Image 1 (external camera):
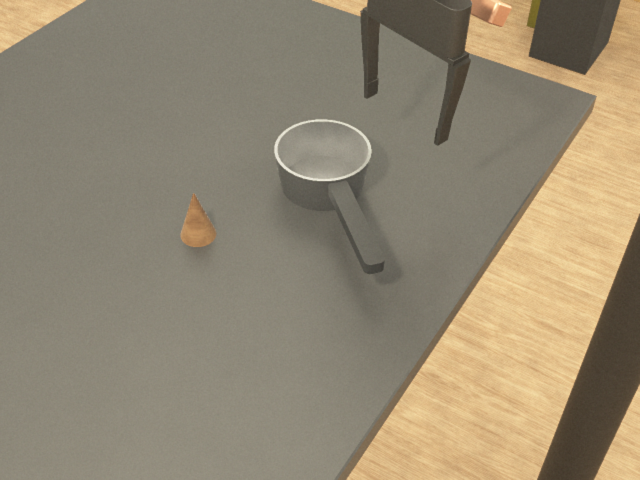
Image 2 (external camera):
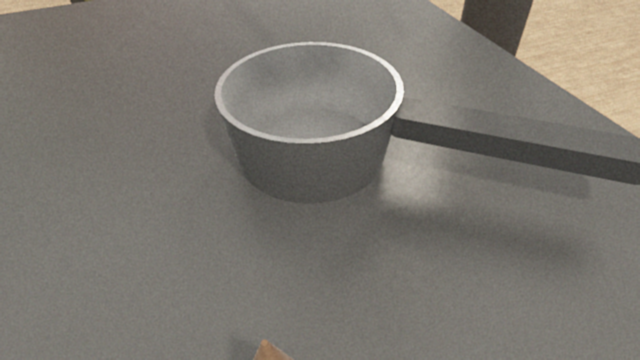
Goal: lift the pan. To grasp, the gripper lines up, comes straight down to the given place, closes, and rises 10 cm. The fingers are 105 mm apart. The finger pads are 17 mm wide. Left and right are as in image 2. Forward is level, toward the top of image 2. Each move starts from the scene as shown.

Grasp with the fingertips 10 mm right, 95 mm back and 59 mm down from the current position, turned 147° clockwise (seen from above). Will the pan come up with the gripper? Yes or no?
No

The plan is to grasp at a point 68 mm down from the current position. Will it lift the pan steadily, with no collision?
No

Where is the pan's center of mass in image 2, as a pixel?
(326, 129)
